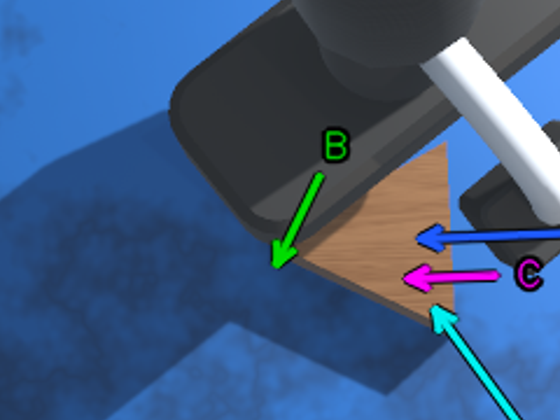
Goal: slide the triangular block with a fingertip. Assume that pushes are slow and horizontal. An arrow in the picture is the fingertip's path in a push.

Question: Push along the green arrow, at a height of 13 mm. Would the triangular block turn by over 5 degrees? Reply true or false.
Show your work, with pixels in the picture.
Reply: The push goes from [319, 176] to [276, 263].
In the picture, it goes mostly down.
The center of mass is at [389, 243].
The push's line passes left of the center of mass.
Pushing down, left of the center of mass, turns it counterclockwise.
Answer: true
